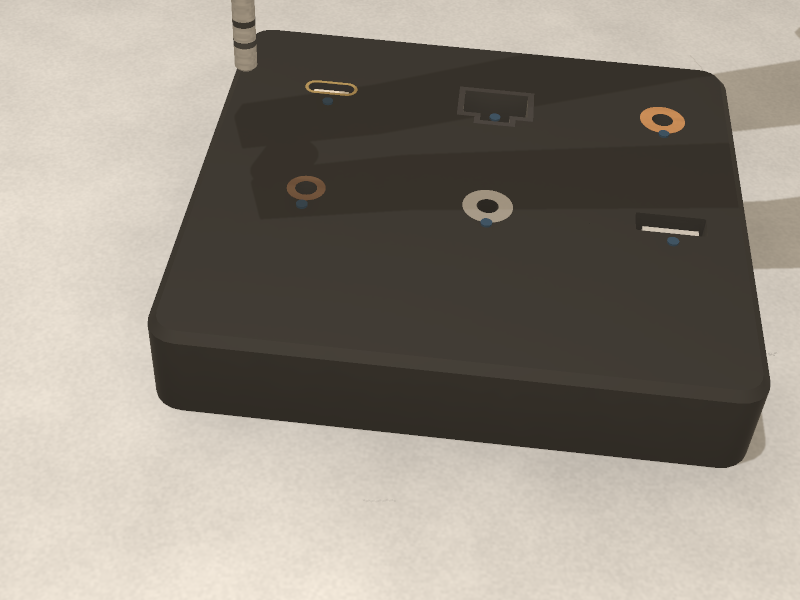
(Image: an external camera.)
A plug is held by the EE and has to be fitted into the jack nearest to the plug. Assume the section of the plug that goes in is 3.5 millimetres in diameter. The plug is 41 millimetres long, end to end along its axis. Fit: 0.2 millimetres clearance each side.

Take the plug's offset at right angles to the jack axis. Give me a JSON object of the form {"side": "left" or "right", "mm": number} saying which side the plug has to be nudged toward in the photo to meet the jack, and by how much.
{"side": "right", "mm": 9.3}
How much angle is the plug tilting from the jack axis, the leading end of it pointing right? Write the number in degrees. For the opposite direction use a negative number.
0.2
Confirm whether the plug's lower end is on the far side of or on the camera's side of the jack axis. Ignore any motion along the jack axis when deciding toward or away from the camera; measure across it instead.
Camera's side
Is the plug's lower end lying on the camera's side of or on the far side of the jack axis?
Camera's side
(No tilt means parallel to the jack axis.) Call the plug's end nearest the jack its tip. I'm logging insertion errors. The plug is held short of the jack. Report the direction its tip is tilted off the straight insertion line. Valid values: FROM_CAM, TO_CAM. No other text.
TO_CAM
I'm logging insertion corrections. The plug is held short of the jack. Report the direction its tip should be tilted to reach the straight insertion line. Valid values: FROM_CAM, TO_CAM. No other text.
FROM_CAM
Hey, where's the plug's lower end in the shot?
x=246, y=67
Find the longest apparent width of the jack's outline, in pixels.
22
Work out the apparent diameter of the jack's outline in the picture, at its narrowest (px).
14
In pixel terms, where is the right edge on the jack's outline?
x=317, y=187
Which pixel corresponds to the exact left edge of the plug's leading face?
x=238, y=67
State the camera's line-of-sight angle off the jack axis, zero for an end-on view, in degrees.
51.3
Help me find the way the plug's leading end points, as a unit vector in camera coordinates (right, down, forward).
[-0.04, 0.76, 0.65]
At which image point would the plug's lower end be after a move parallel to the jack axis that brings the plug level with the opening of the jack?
x=252, y=196
